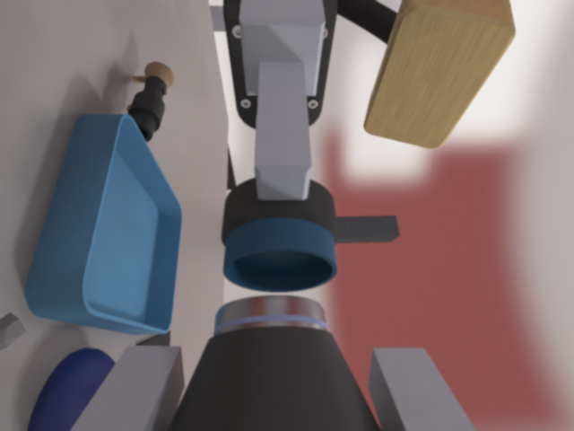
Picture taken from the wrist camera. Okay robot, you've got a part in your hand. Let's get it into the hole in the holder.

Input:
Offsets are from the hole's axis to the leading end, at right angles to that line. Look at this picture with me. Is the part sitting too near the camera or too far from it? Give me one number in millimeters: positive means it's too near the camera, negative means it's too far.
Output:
-3.1 mm

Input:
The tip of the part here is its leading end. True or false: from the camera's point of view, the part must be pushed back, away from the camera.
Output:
False

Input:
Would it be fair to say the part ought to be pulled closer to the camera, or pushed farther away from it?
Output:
pulled

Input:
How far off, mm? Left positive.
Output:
2.8 mm

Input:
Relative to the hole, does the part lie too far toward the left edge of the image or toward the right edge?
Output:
It lies too far toward the left edge.

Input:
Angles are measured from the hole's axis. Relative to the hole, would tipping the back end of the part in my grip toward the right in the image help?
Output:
No

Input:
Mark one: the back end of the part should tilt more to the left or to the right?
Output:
left
